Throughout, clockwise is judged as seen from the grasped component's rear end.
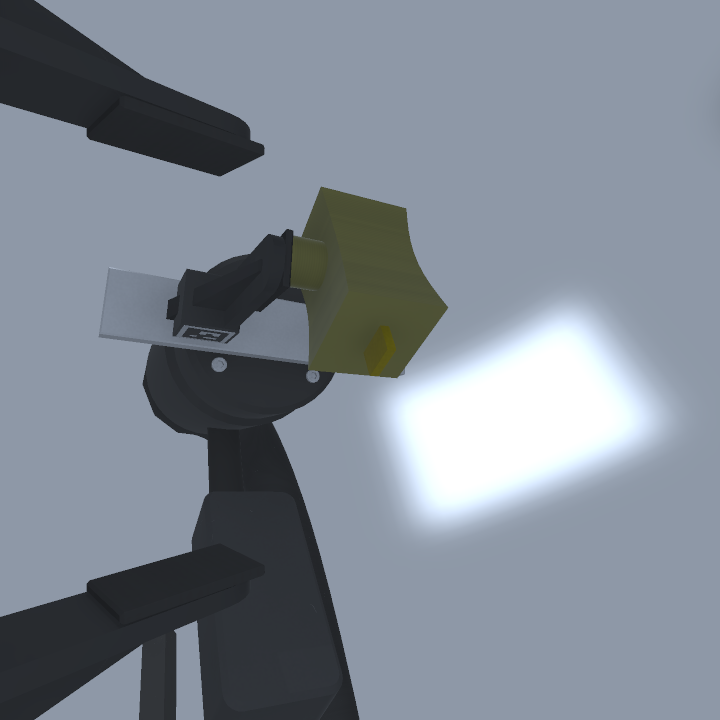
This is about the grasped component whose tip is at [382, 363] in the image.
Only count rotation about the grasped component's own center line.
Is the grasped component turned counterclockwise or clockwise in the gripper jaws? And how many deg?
3° clockwise
